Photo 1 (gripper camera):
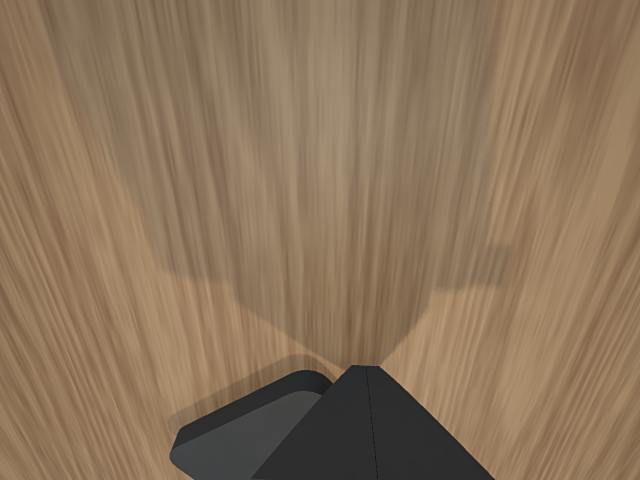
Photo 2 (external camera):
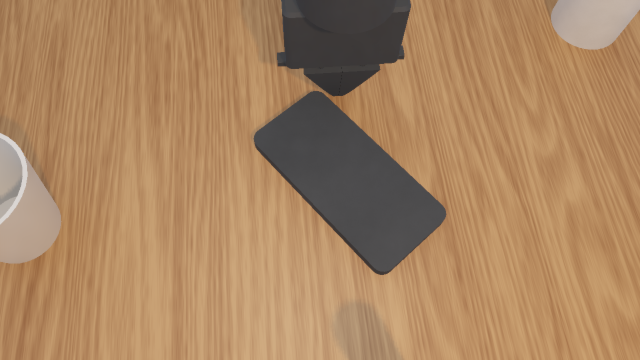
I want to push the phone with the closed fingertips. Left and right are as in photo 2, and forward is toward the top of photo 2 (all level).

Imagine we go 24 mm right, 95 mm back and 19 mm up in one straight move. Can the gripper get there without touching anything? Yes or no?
No
